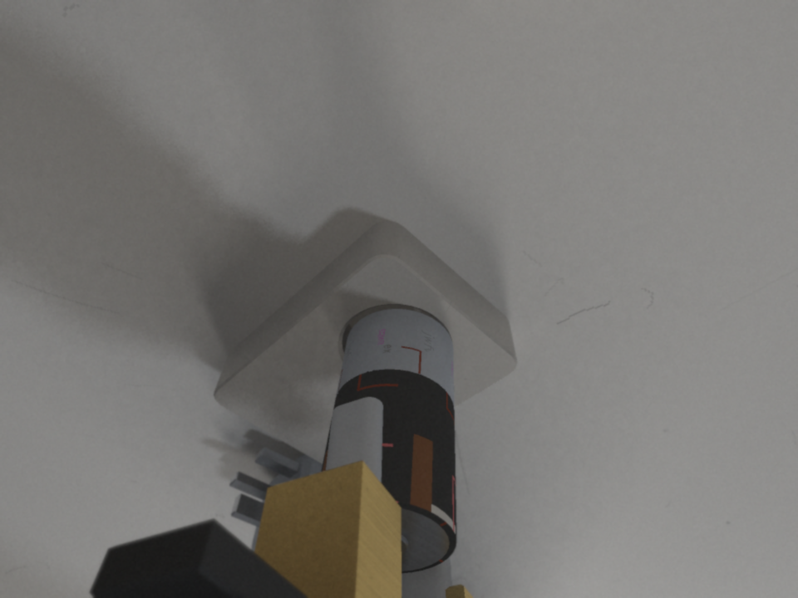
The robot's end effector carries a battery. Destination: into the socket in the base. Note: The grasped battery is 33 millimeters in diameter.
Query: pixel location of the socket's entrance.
(395, 348)
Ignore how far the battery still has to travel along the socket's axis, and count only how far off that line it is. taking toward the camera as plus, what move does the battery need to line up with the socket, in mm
-1 mm
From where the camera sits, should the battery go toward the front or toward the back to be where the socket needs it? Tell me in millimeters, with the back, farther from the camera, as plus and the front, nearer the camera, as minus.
+1 mm
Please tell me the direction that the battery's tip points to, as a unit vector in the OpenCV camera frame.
[0.07, -0.63, 0.77]
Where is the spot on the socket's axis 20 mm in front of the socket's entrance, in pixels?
(392, 397)
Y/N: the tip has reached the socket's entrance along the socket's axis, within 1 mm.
yes
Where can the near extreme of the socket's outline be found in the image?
(396, 307)
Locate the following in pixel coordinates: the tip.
(399, 348)
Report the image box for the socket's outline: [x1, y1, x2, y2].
[341, 307, 448, 385]
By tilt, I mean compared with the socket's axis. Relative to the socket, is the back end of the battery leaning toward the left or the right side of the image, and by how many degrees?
Toward the left side, 2.1 degrees
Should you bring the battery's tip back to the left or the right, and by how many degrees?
The left, 2.1°
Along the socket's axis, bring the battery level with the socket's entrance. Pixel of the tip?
(399, 346)
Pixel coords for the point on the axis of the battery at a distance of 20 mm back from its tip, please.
(395, 398)
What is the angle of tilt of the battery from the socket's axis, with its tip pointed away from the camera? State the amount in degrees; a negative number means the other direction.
-1.2
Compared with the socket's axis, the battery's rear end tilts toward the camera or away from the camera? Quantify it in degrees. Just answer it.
1.2° away
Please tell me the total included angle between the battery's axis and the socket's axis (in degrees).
2.4
